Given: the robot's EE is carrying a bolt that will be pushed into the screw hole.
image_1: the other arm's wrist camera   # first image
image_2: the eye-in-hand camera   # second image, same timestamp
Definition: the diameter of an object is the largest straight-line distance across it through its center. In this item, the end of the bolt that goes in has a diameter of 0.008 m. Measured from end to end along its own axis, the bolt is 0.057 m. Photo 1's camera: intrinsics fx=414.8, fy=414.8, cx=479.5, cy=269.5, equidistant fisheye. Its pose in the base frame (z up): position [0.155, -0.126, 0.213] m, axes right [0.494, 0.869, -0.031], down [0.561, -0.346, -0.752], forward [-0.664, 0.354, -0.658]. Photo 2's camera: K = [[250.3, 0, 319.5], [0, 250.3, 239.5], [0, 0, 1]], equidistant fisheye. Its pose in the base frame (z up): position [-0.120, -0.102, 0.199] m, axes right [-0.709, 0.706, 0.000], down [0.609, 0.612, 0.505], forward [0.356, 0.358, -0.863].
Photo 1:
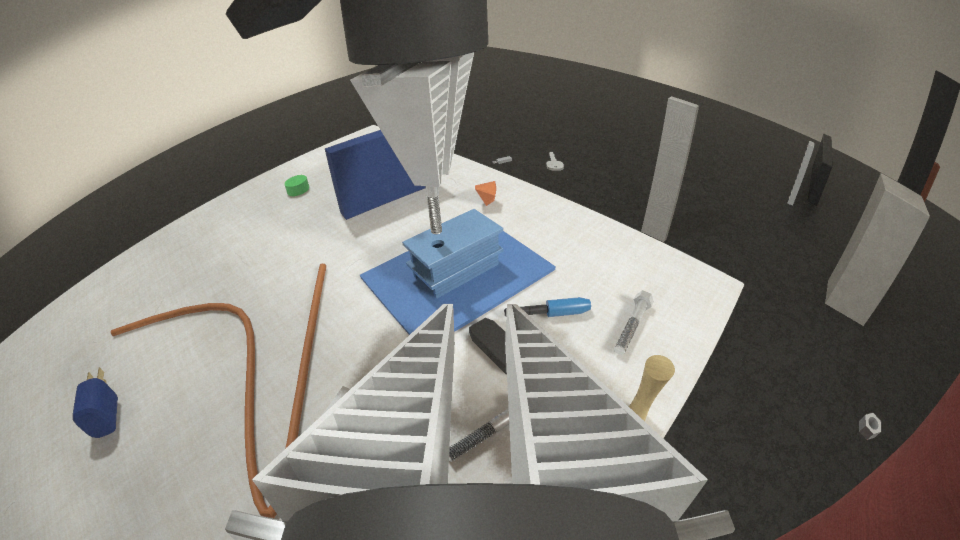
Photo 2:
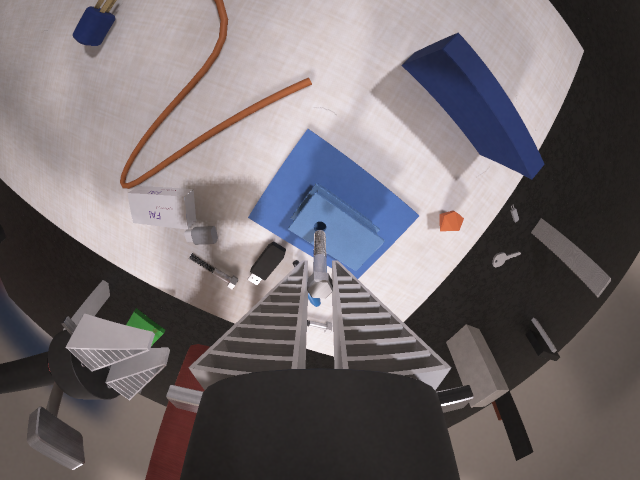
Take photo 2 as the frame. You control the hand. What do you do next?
It's lined up and straight, so slide it straight in.
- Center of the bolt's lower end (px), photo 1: (436, 231)
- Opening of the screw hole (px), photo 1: (437, 243)
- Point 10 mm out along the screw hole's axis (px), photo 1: (436, 232)
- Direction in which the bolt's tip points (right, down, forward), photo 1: [0.03, 0.75, 0.66]
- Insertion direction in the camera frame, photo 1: [0.03, 0.75, 0.66]
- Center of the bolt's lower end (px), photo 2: (319, 234)
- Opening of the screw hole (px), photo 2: (320, 227)
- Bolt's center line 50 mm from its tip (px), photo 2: (319, 281)
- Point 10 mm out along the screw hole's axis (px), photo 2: (320, 233)
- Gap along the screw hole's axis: 1.08 cm
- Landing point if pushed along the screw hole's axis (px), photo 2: (319, 227)
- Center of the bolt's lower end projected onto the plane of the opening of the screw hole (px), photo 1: (438, 243)
